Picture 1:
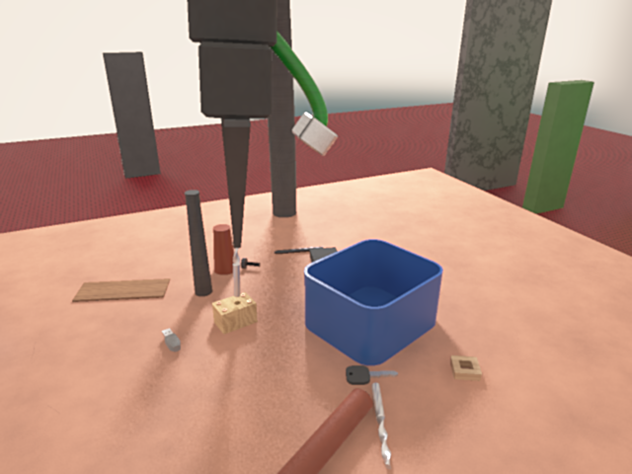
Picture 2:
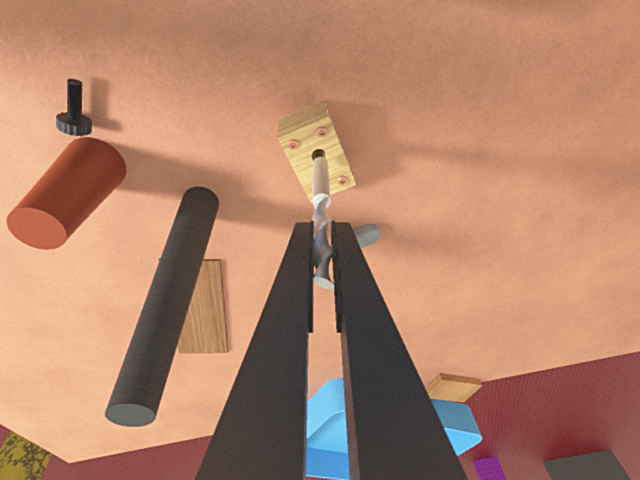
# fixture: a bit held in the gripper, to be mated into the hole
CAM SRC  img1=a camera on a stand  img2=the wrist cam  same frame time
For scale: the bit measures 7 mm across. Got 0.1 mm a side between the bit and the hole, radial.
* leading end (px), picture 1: [237, 296]
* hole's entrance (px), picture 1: [237, 302]
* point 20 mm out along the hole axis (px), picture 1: [236, 286]
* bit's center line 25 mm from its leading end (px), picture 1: [236, 274]
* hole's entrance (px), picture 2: [319, 156]
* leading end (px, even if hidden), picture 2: [320, 163]
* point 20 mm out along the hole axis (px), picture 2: [322, 175]
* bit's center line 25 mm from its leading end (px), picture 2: [321, 188]
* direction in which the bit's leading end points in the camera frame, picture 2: [0.00, -0.57, 0.82]
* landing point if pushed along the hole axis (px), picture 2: [319, 155]
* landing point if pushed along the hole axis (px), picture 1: [237, 302]
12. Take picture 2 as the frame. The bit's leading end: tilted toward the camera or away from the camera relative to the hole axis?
away
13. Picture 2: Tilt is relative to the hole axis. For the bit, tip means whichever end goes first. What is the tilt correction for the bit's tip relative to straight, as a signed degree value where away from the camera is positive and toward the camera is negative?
-4°
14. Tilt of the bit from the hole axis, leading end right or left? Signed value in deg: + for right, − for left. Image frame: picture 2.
4
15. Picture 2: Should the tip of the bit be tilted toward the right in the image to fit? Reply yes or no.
no
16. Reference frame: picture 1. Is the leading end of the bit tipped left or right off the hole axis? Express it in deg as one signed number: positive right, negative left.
-3
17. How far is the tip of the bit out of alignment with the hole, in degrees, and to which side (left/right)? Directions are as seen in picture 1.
3 degrees, left
